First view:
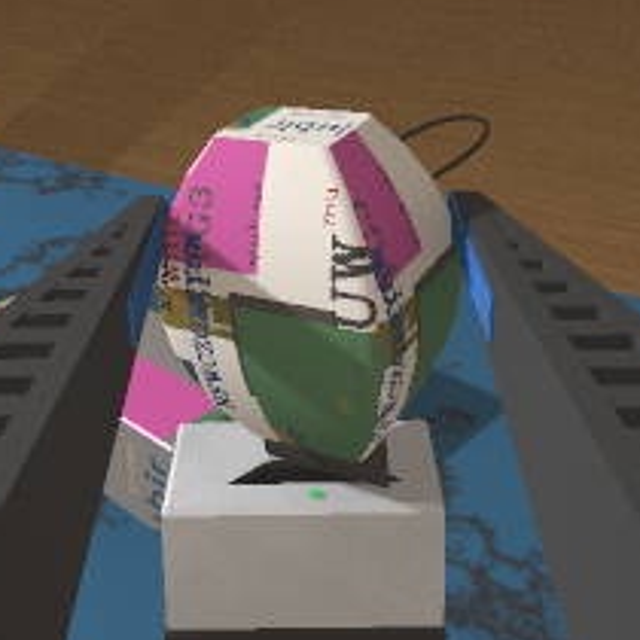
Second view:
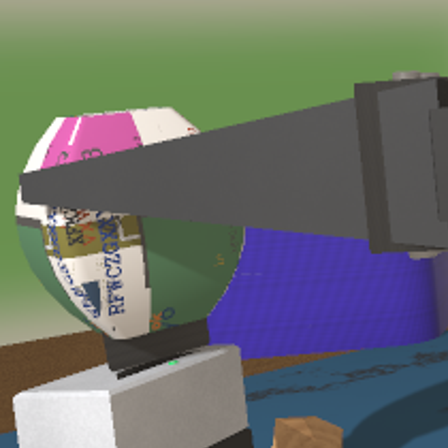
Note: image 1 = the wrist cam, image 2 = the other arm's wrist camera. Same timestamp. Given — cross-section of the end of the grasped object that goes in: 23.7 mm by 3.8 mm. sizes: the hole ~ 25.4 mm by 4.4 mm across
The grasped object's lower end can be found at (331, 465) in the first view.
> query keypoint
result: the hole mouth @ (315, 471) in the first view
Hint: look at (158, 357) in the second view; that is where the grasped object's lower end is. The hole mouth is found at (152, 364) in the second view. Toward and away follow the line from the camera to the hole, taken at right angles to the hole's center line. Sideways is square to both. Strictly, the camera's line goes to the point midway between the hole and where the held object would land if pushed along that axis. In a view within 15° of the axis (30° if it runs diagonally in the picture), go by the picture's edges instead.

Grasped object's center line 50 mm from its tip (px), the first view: (300, 185)
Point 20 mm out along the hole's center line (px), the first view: (313, 363)
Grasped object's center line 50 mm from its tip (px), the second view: (122, 154)
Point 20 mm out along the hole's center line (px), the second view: (142, 282)
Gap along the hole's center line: 1.0 mm
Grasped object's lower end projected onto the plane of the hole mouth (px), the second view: (159, 361)
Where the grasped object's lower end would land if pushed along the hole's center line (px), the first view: (331, 470)
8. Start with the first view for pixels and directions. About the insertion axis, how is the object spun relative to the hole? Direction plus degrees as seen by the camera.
CW 30°
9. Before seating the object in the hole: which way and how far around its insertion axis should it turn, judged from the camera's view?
counterclockwise 30°
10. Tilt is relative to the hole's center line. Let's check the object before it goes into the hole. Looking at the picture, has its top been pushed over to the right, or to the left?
Left
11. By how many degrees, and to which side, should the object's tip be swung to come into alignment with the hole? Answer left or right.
5 degrees, left
